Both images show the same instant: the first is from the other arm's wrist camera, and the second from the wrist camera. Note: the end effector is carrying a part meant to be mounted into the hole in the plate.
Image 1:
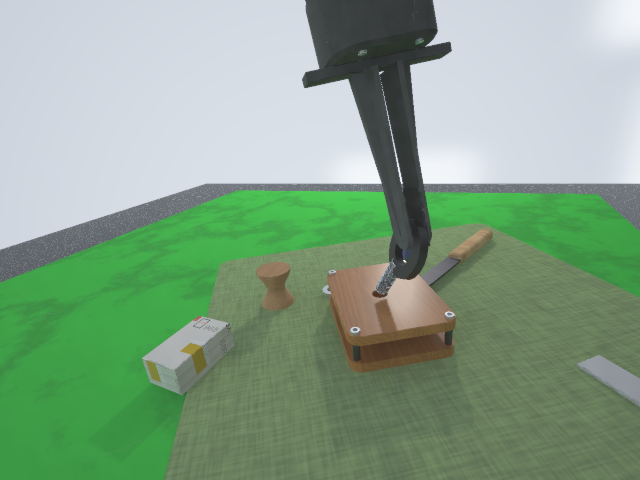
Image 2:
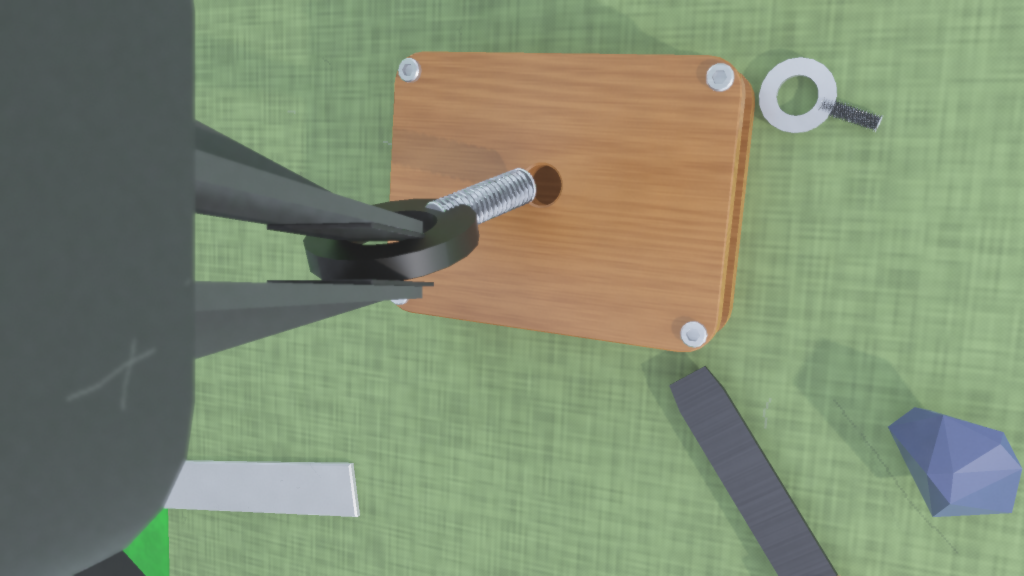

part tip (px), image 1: [381, 289]
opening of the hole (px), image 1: [379, 293]
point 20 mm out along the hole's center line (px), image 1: [379, 270]
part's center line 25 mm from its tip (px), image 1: [395, 268]
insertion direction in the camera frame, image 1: [0.09, 0.93, 0.36]
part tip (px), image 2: [523, 185]
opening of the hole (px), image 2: [541, 185]
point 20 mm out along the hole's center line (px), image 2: [513, 185]
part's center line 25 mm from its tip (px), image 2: [453, 213]
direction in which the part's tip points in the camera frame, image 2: [0.71, -0.36, 0.60]
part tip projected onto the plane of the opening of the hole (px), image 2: [530, 185]
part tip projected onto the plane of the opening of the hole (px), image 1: [381, 295]
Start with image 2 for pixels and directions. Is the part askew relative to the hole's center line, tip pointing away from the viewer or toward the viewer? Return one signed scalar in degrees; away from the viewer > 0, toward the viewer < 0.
-25
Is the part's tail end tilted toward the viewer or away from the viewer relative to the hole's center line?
away
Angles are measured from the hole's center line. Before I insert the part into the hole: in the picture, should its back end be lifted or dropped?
Lifted
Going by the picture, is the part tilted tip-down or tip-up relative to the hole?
tip-up
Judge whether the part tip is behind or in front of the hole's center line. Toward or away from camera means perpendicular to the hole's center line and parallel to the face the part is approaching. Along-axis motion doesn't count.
behind
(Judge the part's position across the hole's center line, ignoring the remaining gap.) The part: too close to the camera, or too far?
Too far
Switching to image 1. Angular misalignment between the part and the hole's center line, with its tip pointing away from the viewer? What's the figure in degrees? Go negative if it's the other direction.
18
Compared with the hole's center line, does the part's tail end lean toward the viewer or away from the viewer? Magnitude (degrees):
18° toward
